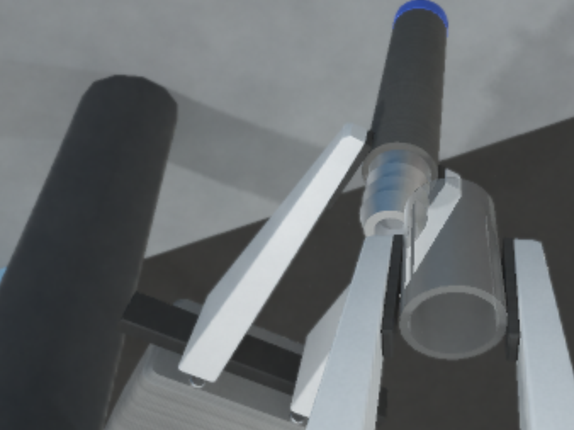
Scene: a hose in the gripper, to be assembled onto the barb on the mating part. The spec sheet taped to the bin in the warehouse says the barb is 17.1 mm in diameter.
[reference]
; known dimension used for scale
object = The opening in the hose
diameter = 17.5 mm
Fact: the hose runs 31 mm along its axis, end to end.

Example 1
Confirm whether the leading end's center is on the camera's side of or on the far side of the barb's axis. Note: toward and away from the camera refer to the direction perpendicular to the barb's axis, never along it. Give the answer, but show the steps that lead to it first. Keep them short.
Leading end at x=449, y=212, barb at x=391, y=231
Gap along the axis ≈ 3.2 mm
Pushed straight on, it lands at x=449, y=202
Its miss has a component of 33.1 px towards the camera
Scale that way ≈ 3.14 px/mm
Offset = 33.1 / 3.14 = 10.5 mm
Answer: camera's side

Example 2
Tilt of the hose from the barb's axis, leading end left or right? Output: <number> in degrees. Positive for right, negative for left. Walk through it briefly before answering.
Leading end at x=449, y=212
30 mm back along its center line: x=453, y=319
If it were straight, that would be at x=445, y=319
The difference has a component of 8.4 px right
At about 5.16 px/mm, that's 8.4 / 5.16 = 1.6 mm
Its rear end leans asin(1.6 / 30) = 3° that way, so its leading end points left
Answer: -3

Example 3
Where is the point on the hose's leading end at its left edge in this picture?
x=404, y=210

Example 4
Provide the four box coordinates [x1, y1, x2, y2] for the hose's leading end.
[404, 177, 494, 245]

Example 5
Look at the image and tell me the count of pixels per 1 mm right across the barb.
4.1
